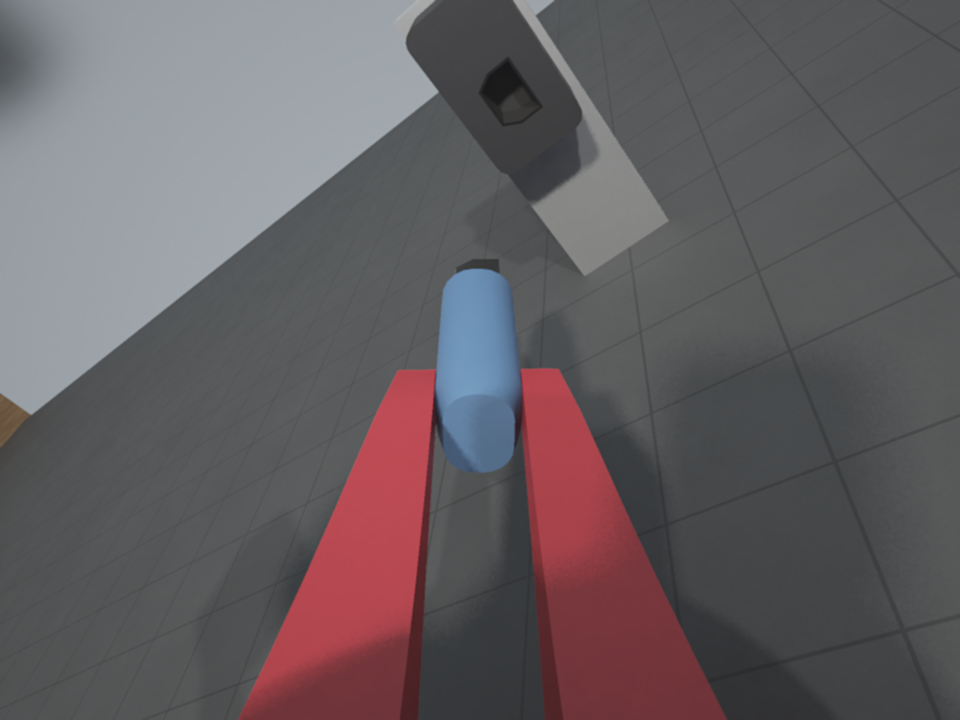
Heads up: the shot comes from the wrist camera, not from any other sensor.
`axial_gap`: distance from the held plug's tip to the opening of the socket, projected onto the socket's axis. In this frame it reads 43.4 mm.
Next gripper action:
Turn the held plug 37.2° counterclockwise, as seen from its back end. Shift the held plug 9.7 mm right and 27.4 mm toward the camera. Then push it straight in.
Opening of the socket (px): (508, 96)
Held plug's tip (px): (477, 285)
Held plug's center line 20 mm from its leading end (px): (477, 335)
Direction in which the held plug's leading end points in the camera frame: [-0.01, -0.55, 0.83]
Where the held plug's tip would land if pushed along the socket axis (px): (476, 209)
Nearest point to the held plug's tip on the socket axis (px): (517, 150)
